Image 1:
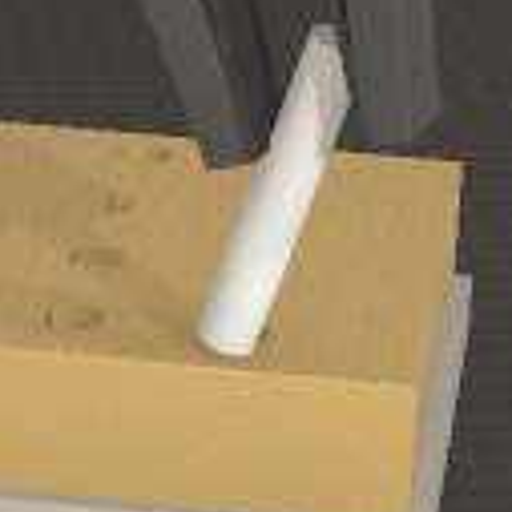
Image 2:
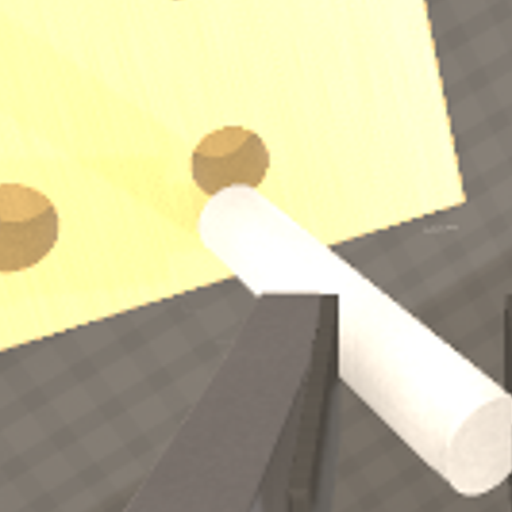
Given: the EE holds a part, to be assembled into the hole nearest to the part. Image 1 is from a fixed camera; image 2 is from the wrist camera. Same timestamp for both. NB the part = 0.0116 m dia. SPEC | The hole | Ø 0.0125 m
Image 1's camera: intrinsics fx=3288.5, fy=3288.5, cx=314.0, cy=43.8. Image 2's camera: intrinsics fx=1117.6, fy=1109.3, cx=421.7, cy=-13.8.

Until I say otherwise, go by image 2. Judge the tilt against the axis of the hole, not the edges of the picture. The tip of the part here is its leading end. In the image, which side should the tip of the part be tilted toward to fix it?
Right
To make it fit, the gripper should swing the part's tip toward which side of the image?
Right
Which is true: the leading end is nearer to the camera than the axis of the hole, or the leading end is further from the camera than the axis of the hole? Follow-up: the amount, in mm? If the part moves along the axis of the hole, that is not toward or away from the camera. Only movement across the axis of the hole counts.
further, 9 mm
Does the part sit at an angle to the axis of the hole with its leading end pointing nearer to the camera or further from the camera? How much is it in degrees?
nearer, 5°
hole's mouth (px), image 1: (240, 332)
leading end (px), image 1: (225, 338)
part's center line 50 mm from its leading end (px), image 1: (310, 118)
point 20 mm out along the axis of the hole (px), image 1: (245, 236)
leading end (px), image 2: (232, 219)
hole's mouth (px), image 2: (230, 162)
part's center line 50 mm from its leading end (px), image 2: (404, 371)
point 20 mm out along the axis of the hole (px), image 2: (248, 214)
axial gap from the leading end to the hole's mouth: 2 mm
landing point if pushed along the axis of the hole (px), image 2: (231, 214)
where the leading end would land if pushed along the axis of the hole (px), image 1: (224, 347)
